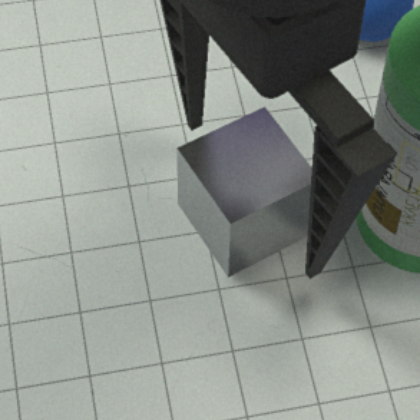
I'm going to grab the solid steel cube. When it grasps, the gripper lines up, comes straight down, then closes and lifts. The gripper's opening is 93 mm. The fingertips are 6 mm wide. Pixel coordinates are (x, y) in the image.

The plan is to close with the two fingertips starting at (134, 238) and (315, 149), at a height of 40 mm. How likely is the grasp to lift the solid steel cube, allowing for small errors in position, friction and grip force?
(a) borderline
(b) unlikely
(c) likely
c
